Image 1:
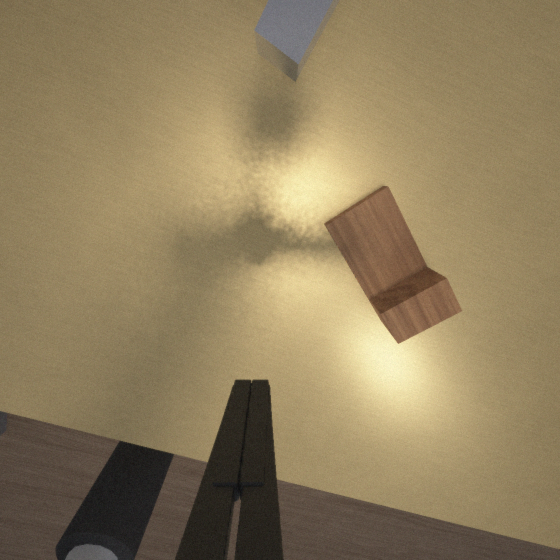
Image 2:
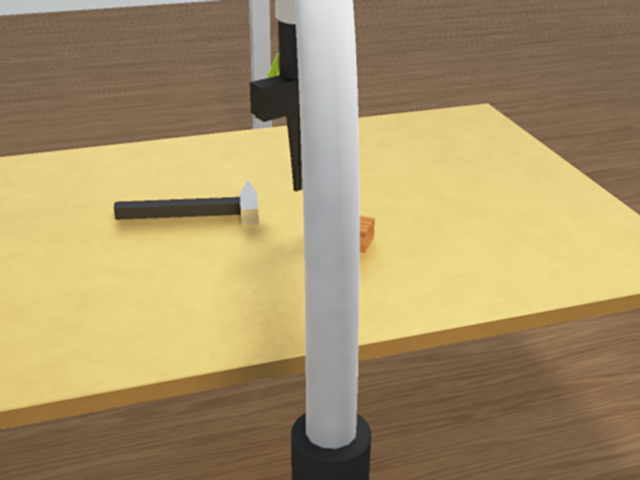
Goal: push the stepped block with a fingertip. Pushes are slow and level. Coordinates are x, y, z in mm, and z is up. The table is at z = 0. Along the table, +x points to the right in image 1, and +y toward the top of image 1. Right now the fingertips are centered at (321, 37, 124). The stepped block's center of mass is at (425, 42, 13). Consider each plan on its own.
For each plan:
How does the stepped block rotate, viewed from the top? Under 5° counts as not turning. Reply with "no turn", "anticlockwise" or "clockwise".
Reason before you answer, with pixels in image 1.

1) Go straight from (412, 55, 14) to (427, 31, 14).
Center of mass: (396, 279)
Path: (382, 264) to (398, 293)
Looking along the push, its line passes 4 mm right of the center of mass.
That leaves almost no lever to turn it.
Answer: no turn

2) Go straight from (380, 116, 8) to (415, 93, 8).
Center of mass: (396, 279)
Path: (345, 178) to (391, 212)
Looking along the push, its line passes 38 mm left of the center of mass.
Pushing on the left turns it clockwise.
Answer: clockwise

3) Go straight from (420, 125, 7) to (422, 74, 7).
Center of mass: (396, 279)
Path: (403, 165) to (396, 237)
Looking along the push, its line passes 1 mm right of the center of mass.
The fingertip meets that side 59° from head-on, so it slides along it, and the force ends up right of the center of mass.
That turns it counterclockwise.
Answer: anticlockwise
